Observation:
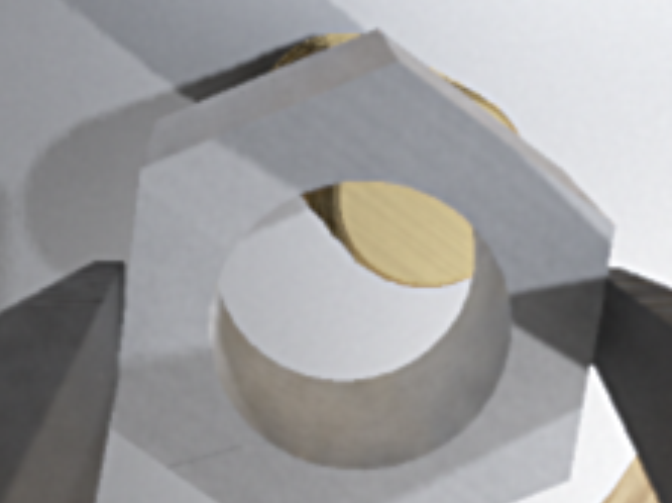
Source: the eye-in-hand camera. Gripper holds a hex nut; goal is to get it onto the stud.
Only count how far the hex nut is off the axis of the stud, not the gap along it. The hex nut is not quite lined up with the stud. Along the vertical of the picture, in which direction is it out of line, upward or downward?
Downward
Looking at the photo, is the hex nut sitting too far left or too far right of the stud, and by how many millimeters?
Too far left, 15 mm
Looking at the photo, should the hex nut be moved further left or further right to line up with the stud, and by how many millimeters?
Further right, 15 mm
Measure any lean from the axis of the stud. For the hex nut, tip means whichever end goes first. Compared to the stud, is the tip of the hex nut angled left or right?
Right.
